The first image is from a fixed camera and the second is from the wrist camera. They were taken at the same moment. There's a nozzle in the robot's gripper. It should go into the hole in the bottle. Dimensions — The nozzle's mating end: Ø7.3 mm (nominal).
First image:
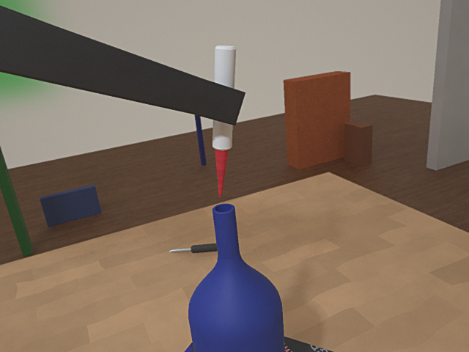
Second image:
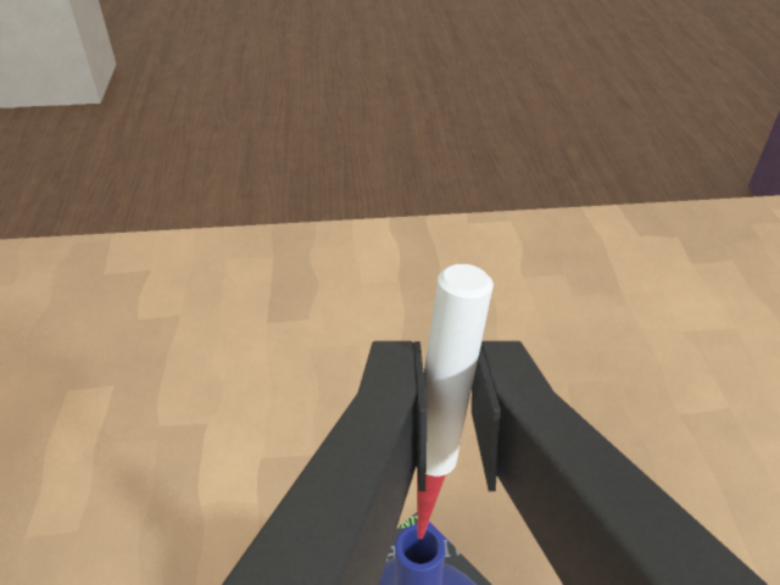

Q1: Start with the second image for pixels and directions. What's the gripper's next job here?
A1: Tilt the nozzle's top 4° to the left and 7° toward the viewer, pivoting on its lower end. Move the nozzle 1.0 mm away from the viewer. Then guide it straight in.
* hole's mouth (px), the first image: (223, 208)
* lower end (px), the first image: (220, 196)
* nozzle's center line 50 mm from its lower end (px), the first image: (223, 105)
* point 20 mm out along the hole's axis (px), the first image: (219, 174)
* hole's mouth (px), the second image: (420, 546)
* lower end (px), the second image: (420, 536)
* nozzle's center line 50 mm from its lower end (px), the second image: (446, 388)
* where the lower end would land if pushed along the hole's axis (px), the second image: (419, 549)
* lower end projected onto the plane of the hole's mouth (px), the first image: (221, 208)
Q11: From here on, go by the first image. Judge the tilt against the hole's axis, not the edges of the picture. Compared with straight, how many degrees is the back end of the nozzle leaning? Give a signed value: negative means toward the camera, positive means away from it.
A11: -3°
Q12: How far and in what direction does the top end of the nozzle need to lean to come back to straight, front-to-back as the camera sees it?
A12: 3° away from the camera
